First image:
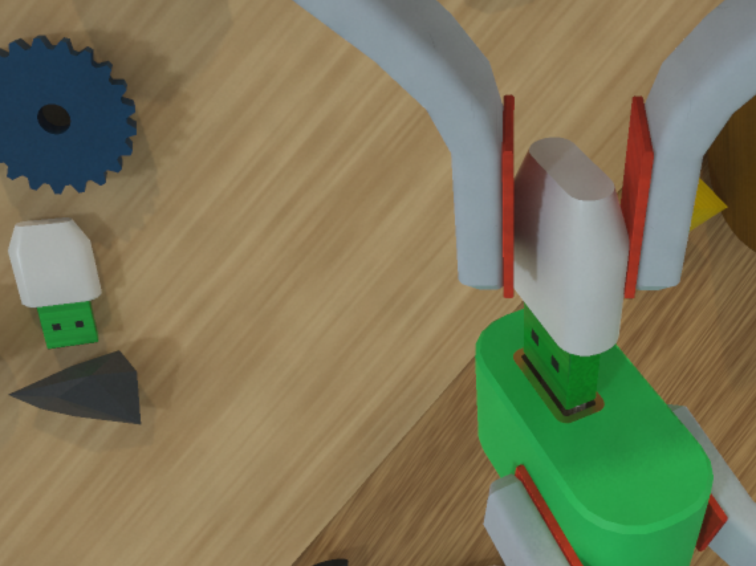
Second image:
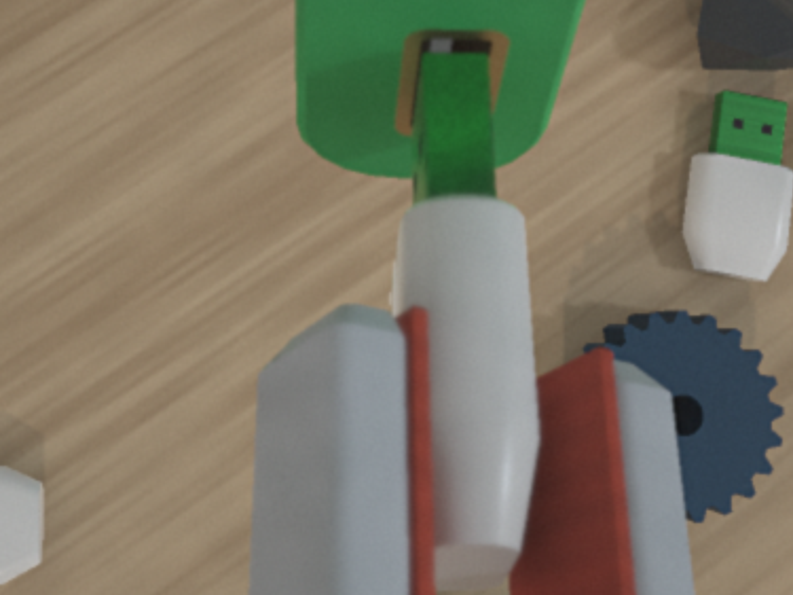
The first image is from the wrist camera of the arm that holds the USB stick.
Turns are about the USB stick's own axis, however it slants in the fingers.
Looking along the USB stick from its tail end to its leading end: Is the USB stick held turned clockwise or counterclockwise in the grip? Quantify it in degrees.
27° counterclockwise
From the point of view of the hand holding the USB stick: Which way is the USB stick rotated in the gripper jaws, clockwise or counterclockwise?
Counterclockwise
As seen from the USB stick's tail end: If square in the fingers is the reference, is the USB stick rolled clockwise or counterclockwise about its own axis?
Counterclockwise
